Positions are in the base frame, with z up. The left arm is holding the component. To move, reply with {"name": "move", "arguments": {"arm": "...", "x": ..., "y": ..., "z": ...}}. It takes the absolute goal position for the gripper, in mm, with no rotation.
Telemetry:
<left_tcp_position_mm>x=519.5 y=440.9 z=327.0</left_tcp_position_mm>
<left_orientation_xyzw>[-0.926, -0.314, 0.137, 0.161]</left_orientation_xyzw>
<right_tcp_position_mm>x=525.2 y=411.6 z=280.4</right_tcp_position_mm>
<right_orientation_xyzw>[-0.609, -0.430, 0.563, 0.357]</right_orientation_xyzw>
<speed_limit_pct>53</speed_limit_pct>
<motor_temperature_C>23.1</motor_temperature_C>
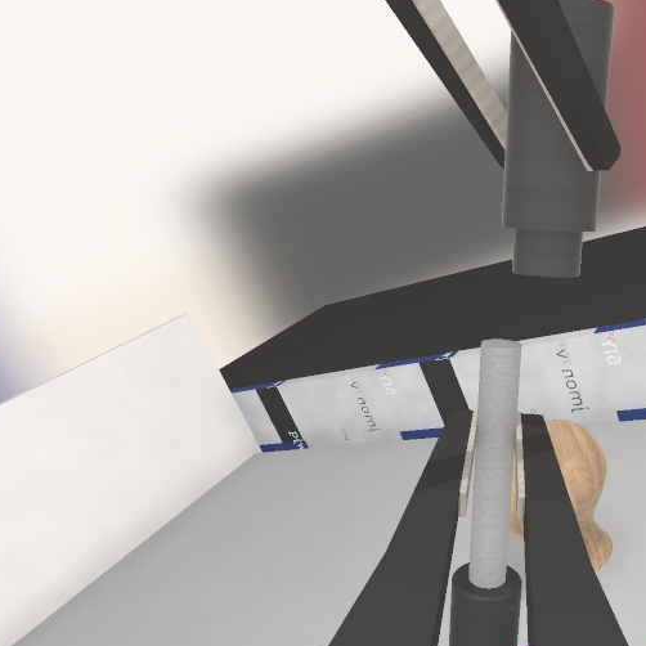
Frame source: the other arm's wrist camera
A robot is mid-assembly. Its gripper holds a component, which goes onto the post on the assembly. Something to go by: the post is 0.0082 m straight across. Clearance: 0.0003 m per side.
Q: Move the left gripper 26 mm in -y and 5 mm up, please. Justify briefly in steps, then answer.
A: Now at x=519.5 y=440.9 z=327.0
Move by x=0.0 y=-26.0 z=5.0
x: 519.5 + 0.0 = 519.5
y: 440.9 - 26.0 = 414.9
z: 327.0 + 5.0 = 332.0
Answer: {"name": "move", "arguments": {"arm": "left", "x": 519.5, "y": 414.9, "z": 332.0}}
